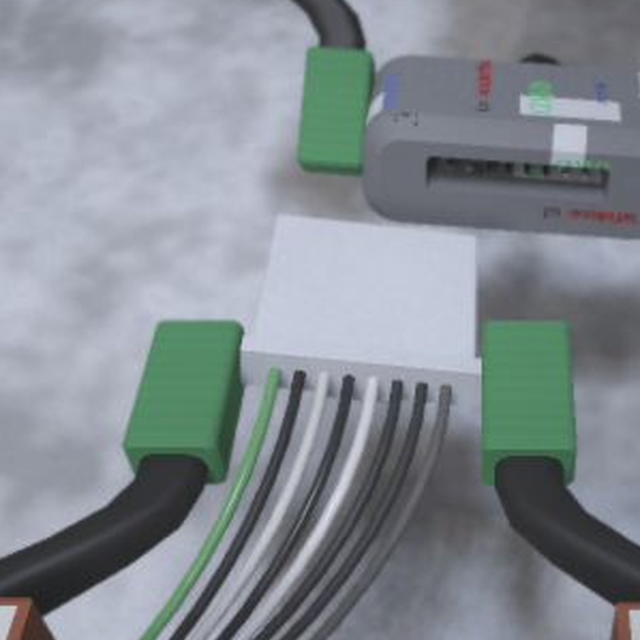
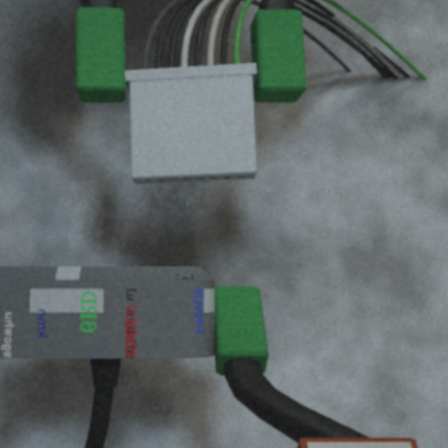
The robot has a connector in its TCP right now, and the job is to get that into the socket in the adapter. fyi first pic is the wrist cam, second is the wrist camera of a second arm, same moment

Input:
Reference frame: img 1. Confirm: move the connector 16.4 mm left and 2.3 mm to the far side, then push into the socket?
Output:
Not yet. That move goes the wrong way. Swing the connector's back end 3 deg to the near side, pivoting on its leading end. Roll it 5 deg counterclockwise, as seen from its back end. Move the connector 16.4 mm right and 2.3 mm to the far side. Then slide it straight in.
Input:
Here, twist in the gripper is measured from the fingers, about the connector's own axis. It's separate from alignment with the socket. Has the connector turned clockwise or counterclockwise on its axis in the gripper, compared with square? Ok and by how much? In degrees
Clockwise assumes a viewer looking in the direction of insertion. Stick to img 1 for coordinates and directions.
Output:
9 deg clockwise
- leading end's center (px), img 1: (376, 239)
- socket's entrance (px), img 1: (517, 179)
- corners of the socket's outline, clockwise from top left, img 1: (426, 155), (611, 169), (605, 202), (425, 189)
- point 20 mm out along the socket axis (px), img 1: (515, 286)
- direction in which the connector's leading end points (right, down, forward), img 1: [0.01, -0.71, 0.70]
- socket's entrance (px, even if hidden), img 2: (106, 267)
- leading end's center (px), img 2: (193, 178)
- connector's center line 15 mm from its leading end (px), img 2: (191, 101)
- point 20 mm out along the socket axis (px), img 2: (107, 162)
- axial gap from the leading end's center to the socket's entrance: 16.4 mm
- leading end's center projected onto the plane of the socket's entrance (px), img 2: (194, 266)
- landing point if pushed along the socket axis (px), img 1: (390, 153)
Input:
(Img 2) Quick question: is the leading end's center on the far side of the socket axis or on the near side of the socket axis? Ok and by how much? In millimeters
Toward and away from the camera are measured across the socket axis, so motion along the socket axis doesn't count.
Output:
3.2 mm to the near side
